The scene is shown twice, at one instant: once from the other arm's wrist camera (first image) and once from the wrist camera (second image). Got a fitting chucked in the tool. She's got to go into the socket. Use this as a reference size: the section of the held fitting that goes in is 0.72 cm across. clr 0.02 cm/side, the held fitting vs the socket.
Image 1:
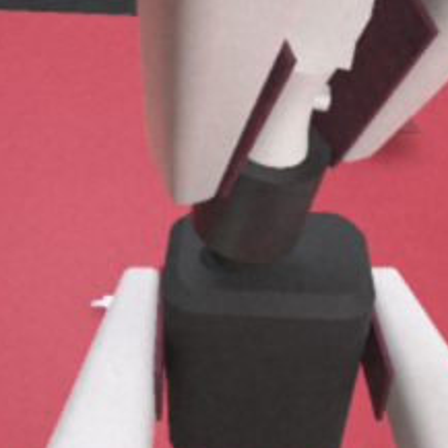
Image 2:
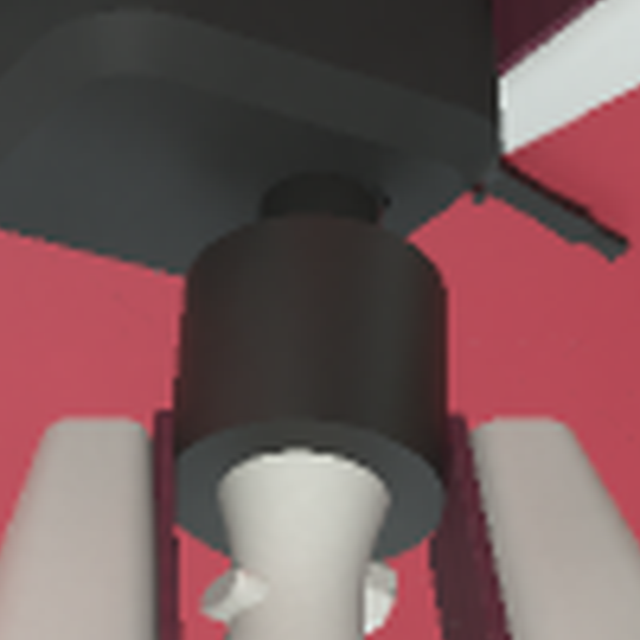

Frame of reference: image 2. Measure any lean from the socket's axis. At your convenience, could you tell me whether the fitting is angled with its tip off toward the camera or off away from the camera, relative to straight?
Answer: Away

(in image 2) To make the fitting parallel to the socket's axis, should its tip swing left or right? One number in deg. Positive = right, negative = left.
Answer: -5

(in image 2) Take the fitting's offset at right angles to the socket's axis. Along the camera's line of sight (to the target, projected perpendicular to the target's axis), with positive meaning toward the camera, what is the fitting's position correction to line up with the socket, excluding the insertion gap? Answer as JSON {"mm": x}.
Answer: {"mm": -2.0}

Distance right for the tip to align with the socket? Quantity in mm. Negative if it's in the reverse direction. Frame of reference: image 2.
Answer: 0.3

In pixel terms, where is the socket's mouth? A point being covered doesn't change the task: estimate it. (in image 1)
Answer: [224, 256]

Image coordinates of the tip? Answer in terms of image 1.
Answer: [234, 255]

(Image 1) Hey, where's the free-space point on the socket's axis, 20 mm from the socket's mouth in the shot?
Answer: [228, 135]

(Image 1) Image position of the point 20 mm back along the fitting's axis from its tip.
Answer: [269, 145]

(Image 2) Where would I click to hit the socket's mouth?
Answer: [325, 206]

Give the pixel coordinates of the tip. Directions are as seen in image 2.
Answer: [319, 210]

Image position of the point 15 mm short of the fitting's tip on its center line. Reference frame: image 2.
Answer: [308, 417]

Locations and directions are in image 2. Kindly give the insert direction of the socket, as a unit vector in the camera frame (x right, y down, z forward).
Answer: [-0.01, -0.93, 0.38]

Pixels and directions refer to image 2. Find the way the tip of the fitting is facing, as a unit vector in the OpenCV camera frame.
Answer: [0.10, -0.84, 0.54]

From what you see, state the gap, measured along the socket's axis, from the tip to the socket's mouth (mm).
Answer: 1.3

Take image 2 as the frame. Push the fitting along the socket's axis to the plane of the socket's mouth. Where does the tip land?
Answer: [318, 190]

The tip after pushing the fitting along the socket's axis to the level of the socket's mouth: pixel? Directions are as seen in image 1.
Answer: [234, 262]
